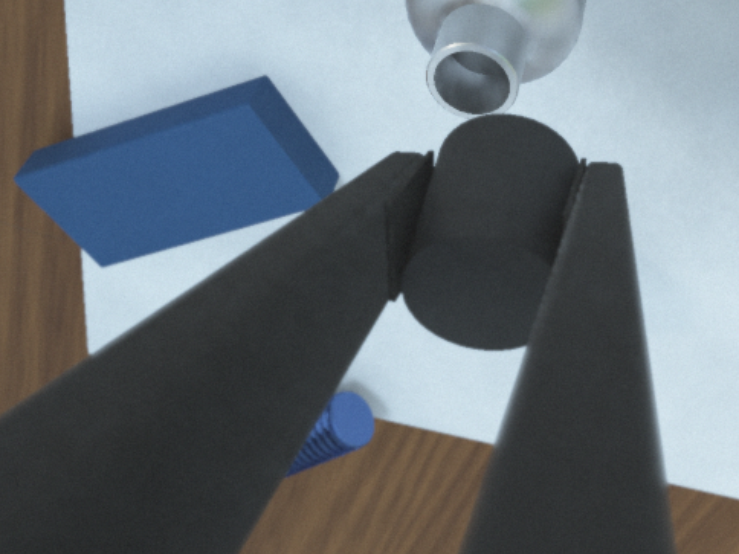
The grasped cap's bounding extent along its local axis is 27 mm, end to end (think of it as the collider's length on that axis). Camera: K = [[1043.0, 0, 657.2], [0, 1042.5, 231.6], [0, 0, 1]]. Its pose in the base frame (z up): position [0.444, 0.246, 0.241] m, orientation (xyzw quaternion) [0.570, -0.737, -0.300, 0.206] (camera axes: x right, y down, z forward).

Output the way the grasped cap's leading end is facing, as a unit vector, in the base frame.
[0.00, 0.02, -1.00]

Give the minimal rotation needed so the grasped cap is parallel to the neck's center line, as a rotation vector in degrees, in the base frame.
[-1, 0, 0]

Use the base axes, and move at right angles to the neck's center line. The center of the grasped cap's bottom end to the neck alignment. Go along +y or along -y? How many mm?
8.7 mm +y

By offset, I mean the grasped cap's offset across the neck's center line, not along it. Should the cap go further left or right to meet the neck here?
left

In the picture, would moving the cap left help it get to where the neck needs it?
Yes
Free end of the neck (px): (472, 83)
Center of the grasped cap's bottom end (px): (509, 170)
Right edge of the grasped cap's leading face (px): (578, 188)
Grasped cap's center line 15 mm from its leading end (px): (495, 237)
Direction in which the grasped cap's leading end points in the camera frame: [0.02, -0.67, 0.74]
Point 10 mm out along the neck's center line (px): (461, 119)

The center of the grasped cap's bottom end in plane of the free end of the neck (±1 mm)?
No
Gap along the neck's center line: 21.4 mm
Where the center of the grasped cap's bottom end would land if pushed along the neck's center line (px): (528, 89)
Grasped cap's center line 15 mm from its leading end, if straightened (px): (494, 238)
